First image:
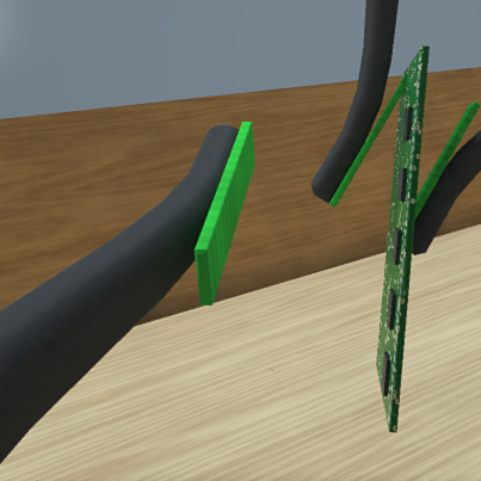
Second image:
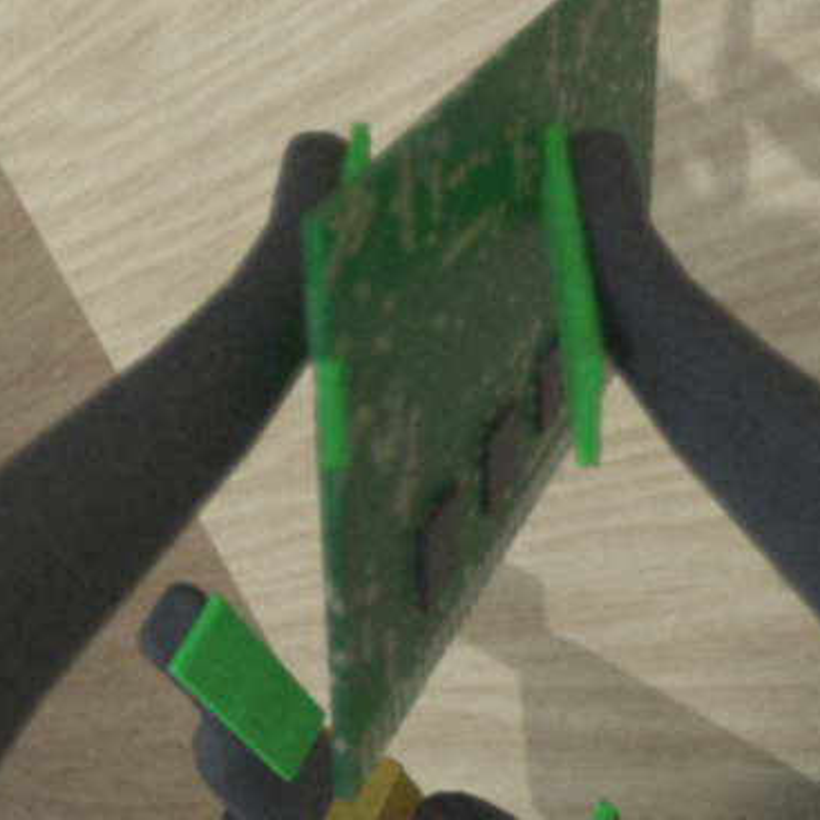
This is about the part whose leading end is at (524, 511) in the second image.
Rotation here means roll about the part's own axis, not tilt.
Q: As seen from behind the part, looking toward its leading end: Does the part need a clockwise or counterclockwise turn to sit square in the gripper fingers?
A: Counterclockwise
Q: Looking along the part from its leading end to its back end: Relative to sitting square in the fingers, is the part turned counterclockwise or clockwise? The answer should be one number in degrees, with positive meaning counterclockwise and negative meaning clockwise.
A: 25
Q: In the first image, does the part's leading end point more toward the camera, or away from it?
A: Toward
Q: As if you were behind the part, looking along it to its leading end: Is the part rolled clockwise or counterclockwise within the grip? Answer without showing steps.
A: Clockwise
